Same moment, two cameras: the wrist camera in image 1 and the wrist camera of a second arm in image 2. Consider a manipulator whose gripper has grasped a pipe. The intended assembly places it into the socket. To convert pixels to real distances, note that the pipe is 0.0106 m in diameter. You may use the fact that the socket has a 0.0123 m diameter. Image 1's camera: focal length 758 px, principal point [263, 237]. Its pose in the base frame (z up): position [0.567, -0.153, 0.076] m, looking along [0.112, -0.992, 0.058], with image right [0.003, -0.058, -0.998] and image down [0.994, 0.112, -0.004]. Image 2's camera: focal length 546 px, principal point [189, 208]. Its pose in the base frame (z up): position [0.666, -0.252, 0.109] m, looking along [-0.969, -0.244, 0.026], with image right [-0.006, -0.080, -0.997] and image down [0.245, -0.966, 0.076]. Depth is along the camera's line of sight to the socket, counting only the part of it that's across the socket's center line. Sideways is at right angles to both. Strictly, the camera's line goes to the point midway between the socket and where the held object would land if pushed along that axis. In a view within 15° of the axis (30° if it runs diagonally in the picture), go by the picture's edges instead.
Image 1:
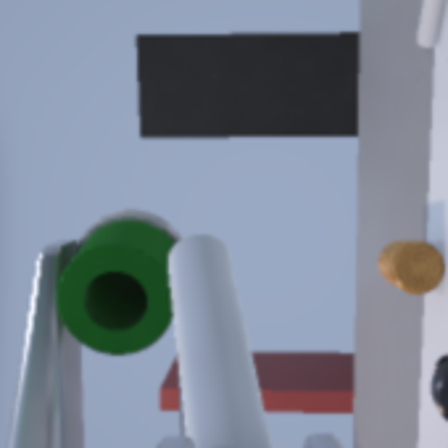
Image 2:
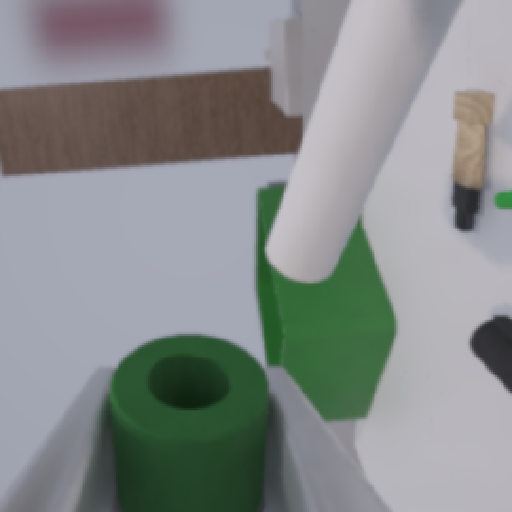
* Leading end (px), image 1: [199, 259]
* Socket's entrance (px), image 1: [115, 301]
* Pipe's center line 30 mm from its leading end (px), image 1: [219, 386]
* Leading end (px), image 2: [300, 255]
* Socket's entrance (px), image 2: [189, 378]
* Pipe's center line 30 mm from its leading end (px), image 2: [370, 84]
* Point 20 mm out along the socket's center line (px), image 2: [189, 254]
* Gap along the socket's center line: 13.7 mm
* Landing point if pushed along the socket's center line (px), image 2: [294, 329]
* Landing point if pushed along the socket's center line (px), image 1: [203, 239]
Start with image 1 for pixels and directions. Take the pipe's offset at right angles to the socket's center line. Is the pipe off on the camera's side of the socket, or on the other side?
the camera's side
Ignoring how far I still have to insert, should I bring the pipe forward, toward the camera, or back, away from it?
I should bring it back.
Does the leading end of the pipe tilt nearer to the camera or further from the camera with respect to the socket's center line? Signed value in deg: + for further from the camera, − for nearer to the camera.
-16
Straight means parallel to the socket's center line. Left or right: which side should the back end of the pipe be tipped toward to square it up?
Left
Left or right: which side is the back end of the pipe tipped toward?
Right
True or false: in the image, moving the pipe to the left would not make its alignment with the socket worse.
True
